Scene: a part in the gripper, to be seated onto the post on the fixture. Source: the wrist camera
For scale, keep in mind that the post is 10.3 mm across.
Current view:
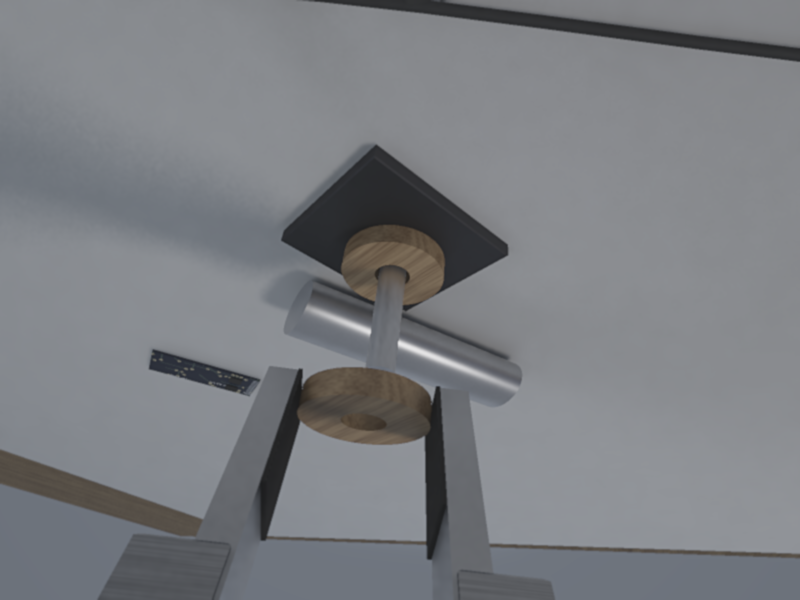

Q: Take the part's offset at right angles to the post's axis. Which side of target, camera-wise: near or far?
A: Near.
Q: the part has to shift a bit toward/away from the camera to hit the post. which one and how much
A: away, 10.2 mm
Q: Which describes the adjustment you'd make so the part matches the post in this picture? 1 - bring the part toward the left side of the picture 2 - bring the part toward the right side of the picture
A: 2
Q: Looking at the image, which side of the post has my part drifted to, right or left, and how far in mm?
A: Left, 3.0 mm
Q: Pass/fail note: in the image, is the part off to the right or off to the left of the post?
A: Off to the left
